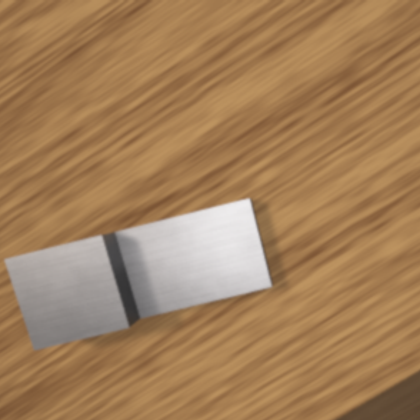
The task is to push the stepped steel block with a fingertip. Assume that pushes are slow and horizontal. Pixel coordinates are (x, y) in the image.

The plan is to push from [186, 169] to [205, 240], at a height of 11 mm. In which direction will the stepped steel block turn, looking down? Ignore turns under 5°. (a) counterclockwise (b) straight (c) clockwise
c
